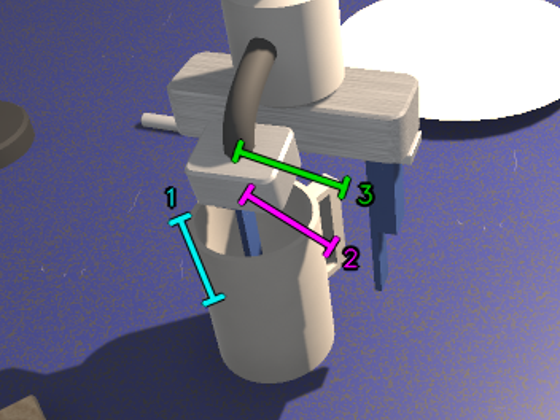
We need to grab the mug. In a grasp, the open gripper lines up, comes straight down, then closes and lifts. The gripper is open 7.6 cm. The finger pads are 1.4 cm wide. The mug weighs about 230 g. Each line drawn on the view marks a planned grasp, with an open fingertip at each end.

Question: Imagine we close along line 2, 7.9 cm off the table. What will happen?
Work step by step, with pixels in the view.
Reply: Open fingertips: (246, 194) and (331, 246)
Way in: clear.
The fingers overlap it by 2.6 cm from their tips.
Width at the pads: 5.6 cm
Once gripped, the pads press on it head-on.
Weight: about 230 g
Center of mass: (274, 281), 2.3 cm horizontally from the middle of where it's gripped
The pads can hold that.
Answer: It's held firmly, and lifts cleanly.
